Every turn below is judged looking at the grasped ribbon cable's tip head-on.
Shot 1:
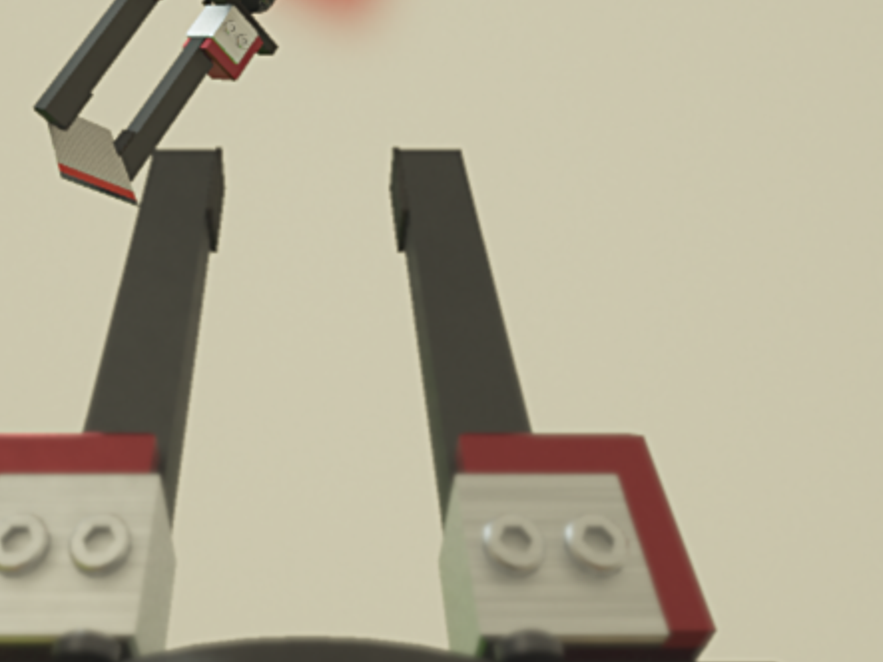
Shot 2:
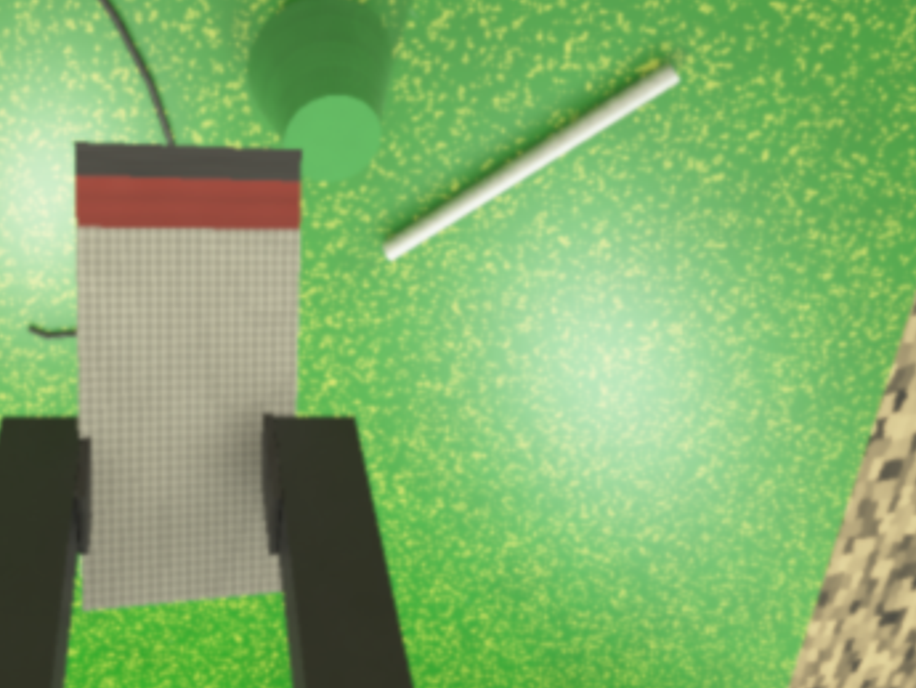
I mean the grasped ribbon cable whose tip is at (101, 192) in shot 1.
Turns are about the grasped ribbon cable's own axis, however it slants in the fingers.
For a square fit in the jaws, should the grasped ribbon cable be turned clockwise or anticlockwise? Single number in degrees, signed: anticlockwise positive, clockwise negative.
-17.8
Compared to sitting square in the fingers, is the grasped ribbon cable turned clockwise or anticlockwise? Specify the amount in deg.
Anticlockwise, 17.8 degrees
